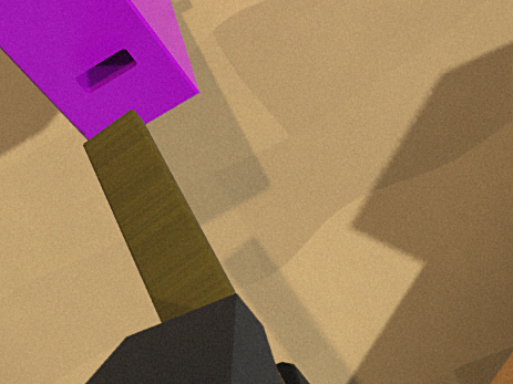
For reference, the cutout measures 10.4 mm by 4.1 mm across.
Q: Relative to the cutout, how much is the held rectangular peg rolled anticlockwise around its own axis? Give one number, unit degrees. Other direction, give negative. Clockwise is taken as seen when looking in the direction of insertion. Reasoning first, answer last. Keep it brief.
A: Across its tip, its midline runs from (88, 150) to (138, 114)
Matched to the cutout, that would run from (88, 150) to (138, 114)
So it's rolled about 0°
Answer: 0
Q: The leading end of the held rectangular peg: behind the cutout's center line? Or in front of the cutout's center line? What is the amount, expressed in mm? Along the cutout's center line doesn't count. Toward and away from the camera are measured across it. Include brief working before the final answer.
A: Tip at (113, 132), cutout at (106, 71)
Gap along the axis ≈ 12.2 mm
Pushed straight in, it lands at (106, 90)
Its miss has a component of 18.9 px away from the viewer
Scale that way ≈ 4.86 px/mm
Offset = 18.9 / 4.86 = 3.9 mm
Answer: behind, 3.9 mm
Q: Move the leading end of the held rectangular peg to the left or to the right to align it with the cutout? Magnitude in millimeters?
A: right, 0.6 mm
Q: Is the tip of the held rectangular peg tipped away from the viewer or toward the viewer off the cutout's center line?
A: toward
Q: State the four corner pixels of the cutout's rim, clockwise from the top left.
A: (73, 78), (124, 47), (138, 64), (88, 94)
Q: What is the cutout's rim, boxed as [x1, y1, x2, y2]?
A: [73, 47, 138, 94]
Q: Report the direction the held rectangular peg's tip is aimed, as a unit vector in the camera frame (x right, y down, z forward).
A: [-0.40, -0.65, 0.64]
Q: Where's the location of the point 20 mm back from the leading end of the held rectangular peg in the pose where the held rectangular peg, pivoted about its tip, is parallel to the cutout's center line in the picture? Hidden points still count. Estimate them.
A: (126, 215)
